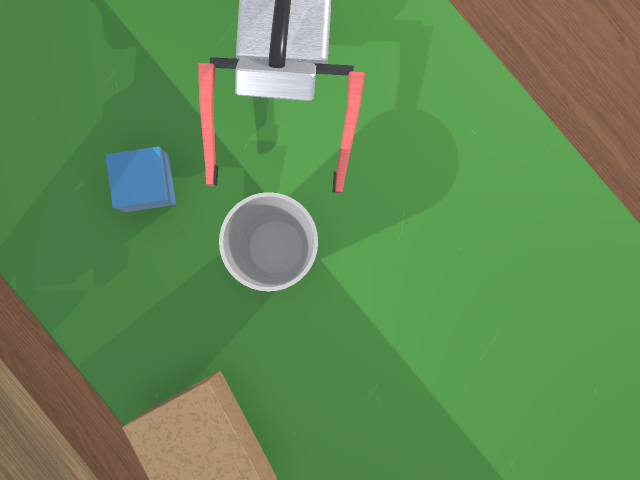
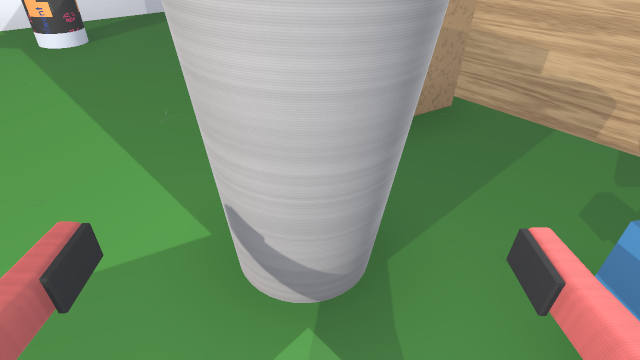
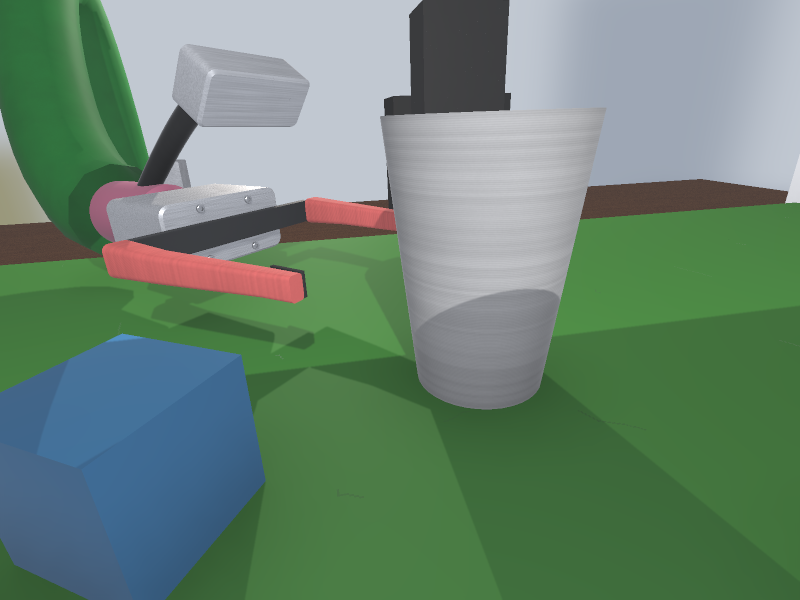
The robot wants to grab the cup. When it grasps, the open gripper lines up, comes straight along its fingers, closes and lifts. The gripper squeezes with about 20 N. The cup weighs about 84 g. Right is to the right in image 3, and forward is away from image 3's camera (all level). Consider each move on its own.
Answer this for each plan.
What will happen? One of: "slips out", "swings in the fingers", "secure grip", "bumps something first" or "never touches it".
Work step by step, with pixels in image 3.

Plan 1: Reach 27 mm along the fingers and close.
Open fingertips: [361, 295] and [477, 232]
Their height above the table: 54 mm
Way in: clear.
The fingers overlap it by 11 mm from their tips.
They meet a corner or a slope.
That's too steep for friction to hold.
Answer: slips out

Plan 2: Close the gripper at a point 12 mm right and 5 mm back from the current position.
Open fingertips: [335, 286] and [455, 228]
Their height above the table: 55 mm
Way in: clear.
Between the pads: nothing. They close 3 mm short of it.
Answer: never touches it
